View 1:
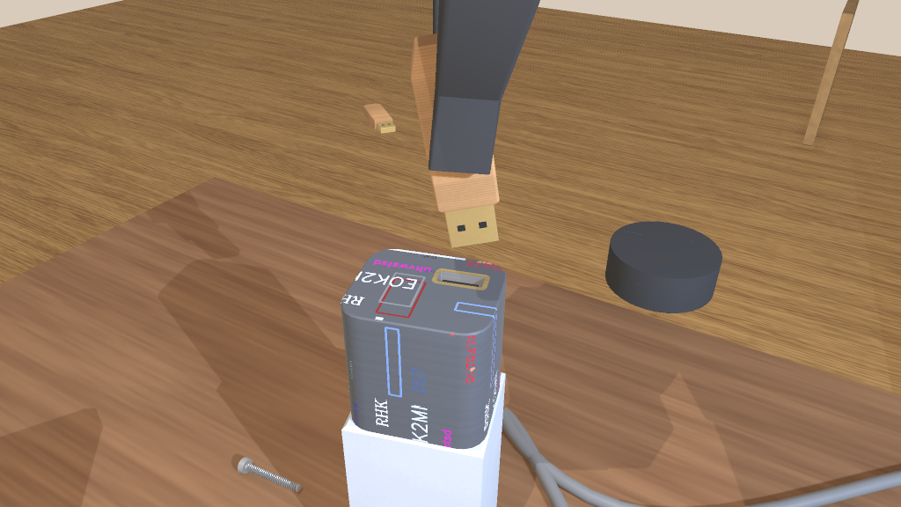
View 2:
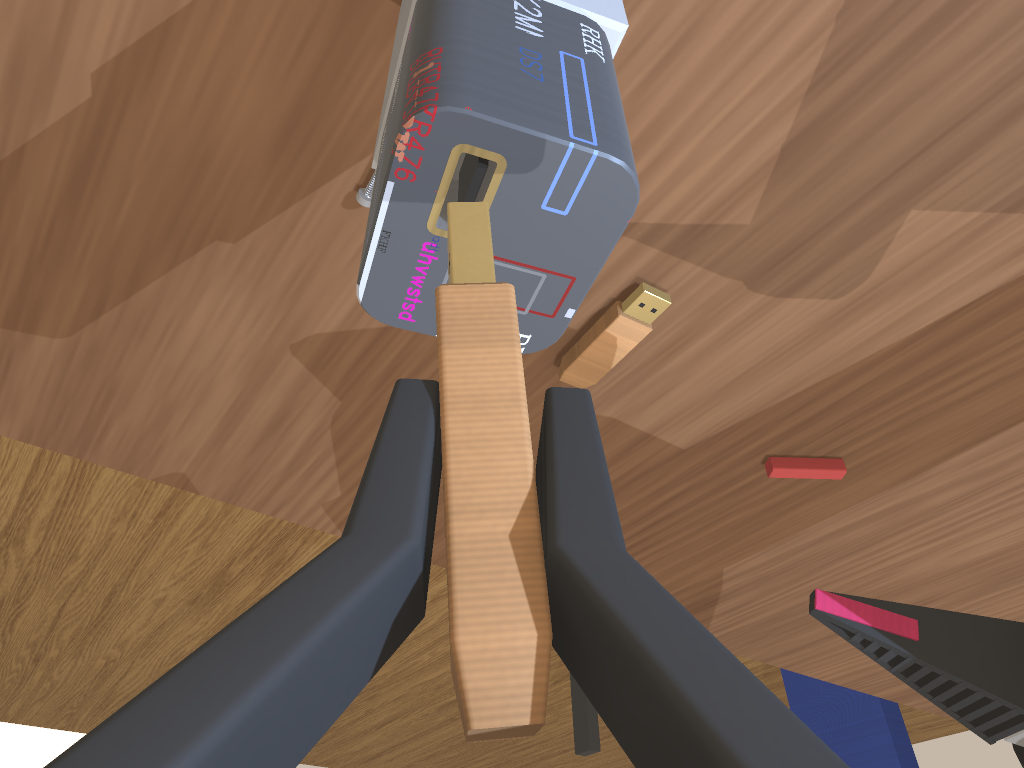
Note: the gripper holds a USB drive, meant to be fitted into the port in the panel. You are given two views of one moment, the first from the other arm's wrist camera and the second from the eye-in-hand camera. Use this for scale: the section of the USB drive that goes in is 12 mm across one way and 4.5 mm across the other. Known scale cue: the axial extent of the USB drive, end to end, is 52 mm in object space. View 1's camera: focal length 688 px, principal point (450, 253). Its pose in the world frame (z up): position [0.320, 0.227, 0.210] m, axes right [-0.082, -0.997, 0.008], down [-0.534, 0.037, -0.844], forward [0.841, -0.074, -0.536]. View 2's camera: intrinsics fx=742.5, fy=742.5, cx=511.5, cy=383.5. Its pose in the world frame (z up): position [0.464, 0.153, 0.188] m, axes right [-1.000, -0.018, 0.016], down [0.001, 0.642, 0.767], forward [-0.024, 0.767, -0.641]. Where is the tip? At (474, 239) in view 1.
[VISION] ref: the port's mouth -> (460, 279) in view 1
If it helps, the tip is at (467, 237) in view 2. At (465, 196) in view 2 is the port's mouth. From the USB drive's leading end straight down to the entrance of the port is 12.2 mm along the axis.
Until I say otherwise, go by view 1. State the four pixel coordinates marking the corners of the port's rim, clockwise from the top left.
(440, 270), (485, 277), (482, 287), (435, 280)
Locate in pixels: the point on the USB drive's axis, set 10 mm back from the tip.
(468, 206)
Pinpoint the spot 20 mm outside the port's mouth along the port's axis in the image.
(462, 212)
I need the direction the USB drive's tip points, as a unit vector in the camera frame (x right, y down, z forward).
[0.15, 0.78, 0.60]
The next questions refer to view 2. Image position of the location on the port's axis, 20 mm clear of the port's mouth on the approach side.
(461, 304)
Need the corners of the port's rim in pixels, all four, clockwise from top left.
(461, 151), (498, 162), (469, 236), (434, 227)
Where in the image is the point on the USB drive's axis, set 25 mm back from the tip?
(481, 431)
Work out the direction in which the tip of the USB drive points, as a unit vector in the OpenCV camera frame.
[-0.09, -0.86, 0.50]
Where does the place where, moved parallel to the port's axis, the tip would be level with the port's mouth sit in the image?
(469, 175)
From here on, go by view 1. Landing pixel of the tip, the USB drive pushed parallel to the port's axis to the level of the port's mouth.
(473, 279)
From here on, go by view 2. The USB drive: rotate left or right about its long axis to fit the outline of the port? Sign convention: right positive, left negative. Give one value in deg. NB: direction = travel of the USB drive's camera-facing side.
+16
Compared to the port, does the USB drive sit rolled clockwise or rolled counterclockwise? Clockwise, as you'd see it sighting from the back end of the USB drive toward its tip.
Counterclockwise
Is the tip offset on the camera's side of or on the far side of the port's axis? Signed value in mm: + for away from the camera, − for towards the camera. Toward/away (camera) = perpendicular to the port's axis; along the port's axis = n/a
-3.2
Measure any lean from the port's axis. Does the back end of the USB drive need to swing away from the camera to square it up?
No
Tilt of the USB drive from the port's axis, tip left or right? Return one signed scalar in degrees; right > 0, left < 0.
-5
